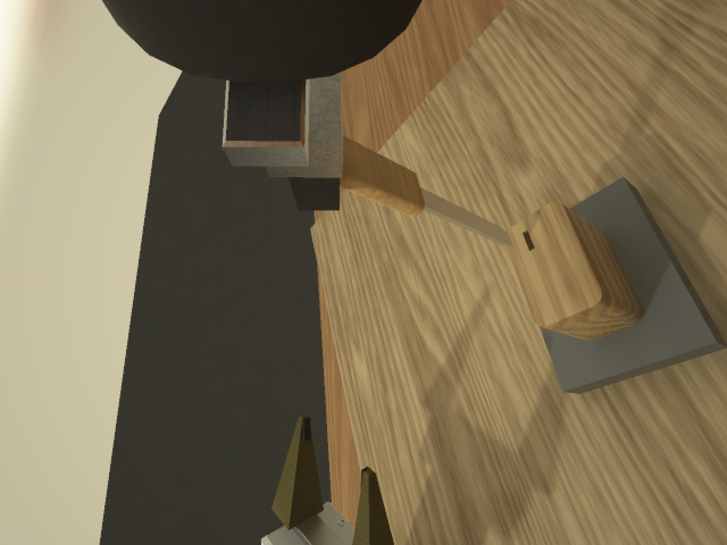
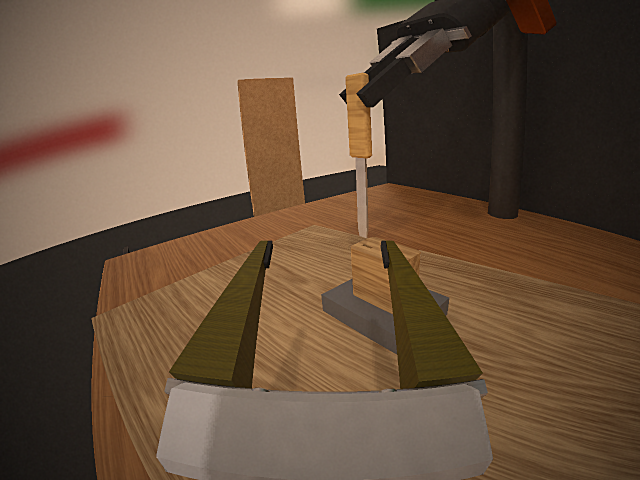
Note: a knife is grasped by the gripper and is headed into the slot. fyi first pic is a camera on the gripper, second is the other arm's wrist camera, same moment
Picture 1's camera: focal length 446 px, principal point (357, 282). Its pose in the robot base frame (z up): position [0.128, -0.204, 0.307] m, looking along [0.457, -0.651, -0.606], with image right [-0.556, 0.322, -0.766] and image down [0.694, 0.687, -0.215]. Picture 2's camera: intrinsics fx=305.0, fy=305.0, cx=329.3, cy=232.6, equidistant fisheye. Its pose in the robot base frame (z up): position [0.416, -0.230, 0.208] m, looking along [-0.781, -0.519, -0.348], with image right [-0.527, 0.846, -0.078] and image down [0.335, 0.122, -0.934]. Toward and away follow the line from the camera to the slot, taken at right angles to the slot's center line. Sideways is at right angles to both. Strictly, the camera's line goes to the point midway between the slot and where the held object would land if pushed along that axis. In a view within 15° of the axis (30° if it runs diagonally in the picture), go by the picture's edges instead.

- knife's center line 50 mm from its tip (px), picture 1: (451, 212)
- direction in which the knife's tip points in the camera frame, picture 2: [0.06, 0.93, 0.36]
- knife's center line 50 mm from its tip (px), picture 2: (361, 184)
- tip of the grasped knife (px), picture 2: (363, 236)

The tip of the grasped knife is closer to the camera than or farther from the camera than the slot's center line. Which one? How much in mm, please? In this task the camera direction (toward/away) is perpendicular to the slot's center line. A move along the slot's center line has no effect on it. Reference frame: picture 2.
closer, 3.8 mm
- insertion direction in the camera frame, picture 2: [0.08, 0.93, 0.35]
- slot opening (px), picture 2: (367, 246)

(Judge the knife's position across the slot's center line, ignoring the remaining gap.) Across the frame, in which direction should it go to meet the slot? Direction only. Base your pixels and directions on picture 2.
right

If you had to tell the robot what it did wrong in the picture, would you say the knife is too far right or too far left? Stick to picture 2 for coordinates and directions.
I'd say it's too far left.

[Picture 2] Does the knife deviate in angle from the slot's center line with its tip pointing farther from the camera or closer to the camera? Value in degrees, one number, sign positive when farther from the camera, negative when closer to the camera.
0.6
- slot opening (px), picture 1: (528, 240)
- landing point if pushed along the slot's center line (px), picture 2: (363, 248)
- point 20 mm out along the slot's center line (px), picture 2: (366, 226)
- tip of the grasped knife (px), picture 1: (509, 239)
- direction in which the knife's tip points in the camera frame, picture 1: [0.76, 0.20, 0.62]

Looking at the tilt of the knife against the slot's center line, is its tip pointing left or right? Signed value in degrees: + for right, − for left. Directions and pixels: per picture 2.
-1.0

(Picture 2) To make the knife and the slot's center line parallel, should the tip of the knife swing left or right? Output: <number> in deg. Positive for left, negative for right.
-1.0

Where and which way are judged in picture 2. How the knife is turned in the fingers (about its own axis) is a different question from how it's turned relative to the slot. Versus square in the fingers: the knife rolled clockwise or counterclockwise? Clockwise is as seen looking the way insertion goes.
counterclockwise
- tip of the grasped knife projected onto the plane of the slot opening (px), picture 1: (520, 245)
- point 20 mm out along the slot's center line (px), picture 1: (508, 230)

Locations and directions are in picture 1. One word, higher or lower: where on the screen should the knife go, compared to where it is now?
higher
